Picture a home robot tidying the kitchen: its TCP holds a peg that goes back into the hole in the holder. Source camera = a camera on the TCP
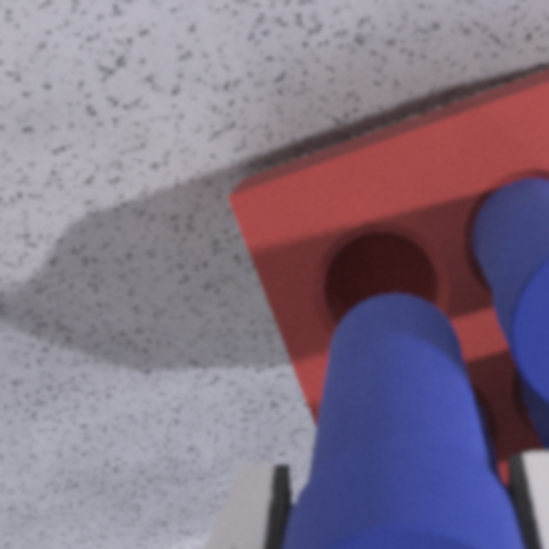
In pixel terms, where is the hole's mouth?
(381, 291)
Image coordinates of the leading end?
(395, 359)
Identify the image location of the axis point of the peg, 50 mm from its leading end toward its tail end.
(398, 450)
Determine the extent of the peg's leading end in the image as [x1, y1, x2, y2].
[329, 293, 461, 423]
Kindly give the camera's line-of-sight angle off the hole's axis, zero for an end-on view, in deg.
10.7°
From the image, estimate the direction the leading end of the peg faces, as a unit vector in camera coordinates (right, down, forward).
[-0.01, -0.33, 0.94]
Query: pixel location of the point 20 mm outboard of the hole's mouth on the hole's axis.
(382, 312)
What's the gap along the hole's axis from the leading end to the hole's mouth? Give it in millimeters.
Hard to tell from nearly end-on: roughly 29 to 56 mm. A side view would settle it.
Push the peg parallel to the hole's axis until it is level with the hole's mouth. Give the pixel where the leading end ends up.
(391, 309)
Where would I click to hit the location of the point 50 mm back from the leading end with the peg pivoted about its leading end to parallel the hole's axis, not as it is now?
(402, 449)
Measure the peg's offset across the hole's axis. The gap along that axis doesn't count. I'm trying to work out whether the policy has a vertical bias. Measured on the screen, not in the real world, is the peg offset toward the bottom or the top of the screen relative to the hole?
Bottom
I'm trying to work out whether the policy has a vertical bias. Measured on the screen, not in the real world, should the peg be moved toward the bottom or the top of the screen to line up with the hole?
Top
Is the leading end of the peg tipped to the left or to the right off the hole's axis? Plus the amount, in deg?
right, 0.6°
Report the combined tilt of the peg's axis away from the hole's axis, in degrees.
0.6°
